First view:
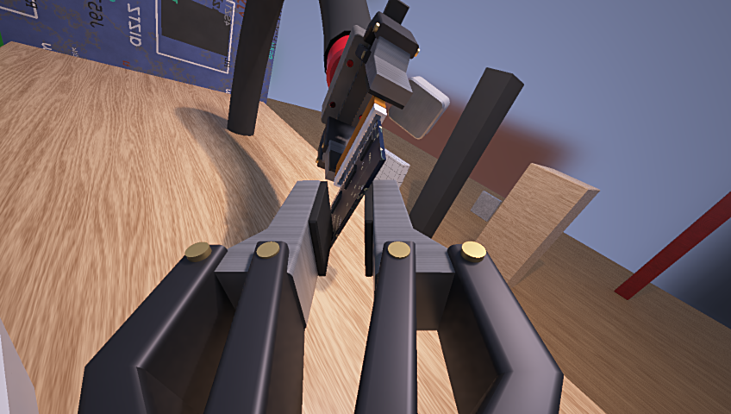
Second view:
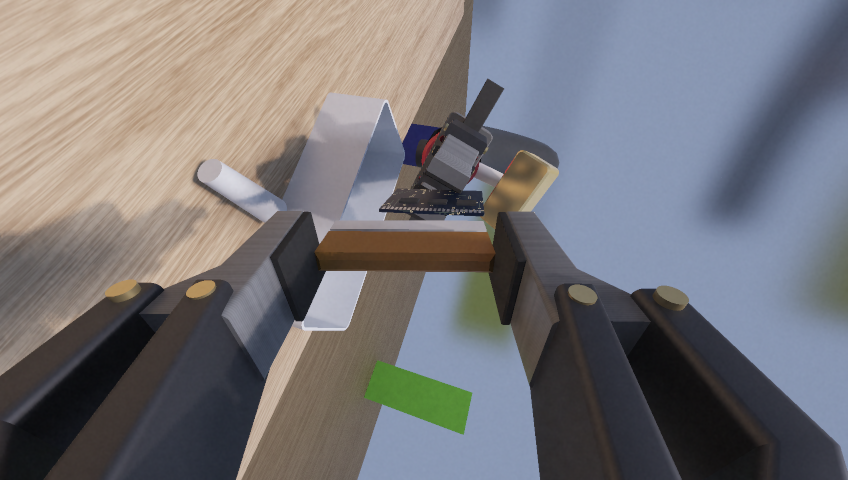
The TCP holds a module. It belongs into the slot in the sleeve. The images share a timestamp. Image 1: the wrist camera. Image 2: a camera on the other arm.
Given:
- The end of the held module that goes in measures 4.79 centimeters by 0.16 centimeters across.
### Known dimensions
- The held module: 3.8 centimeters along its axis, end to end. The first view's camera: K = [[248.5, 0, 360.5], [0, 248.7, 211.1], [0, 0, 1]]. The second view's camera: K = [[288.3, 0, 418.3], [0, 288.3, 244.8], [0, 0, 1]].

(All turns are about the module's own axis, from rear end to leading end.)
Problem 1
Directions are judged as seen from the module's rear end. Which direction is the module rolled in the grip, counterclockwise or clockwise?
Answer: Clockwise
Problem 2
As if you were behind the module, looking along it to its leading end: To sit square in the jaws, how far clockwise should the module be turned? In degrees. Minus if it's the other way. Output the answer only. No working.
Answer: -29
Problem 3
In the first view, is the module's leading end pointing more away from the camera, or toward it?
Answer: Away
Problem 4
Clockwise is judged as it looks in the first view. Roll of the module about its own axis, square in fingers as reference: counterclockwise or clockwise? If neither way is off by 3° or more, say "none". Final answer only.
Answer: Clockwise
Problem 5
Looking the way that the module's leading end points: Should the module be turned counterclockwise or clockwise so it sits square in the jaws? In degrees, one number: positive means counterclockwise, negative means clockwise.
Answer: 29
